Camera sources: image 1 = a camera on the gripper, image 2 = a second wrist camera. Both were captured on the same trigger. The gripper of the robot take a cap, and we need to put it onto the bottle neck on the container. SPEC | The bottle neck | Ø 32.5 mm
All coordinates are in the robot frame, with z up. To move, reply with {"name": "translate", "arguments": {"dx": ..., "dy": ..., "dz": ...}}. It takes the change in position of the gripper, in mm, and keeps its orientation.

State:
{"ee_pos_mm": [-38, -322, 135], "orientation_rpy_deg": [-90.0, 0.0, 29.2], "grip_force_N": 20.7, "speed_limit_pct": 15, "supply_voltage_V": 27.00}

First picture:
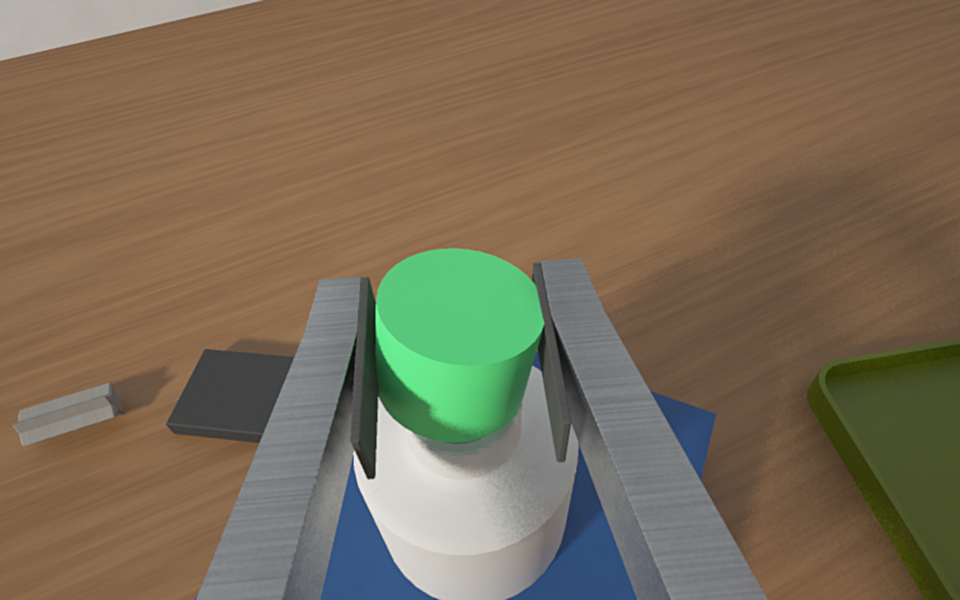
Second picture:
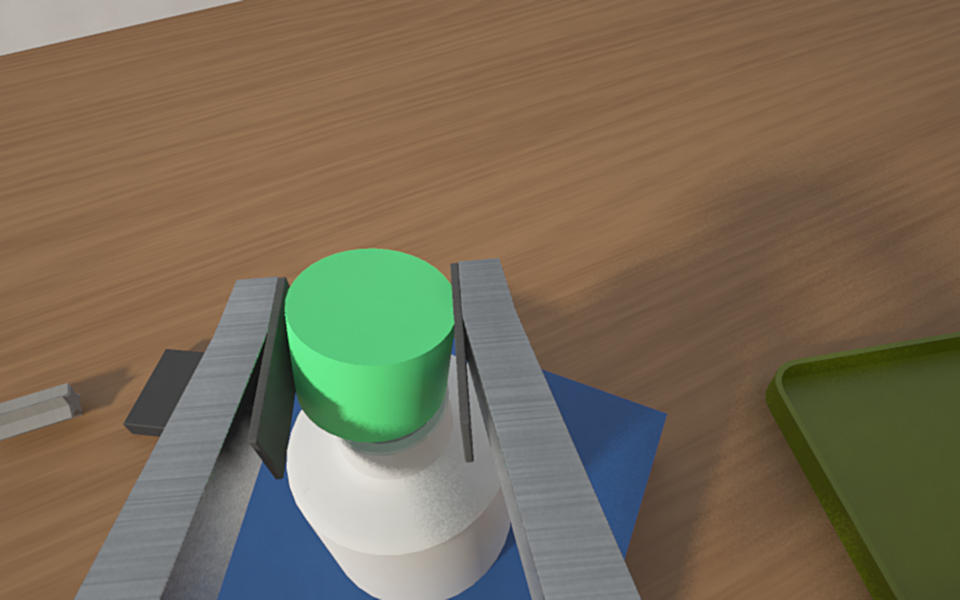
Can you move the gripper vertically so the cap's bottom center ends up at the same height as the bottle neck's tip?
{"name": "translate", "arguments": {"dx": 0, "dy": 0, "dz": -12}}
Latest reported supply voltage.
27.00 V
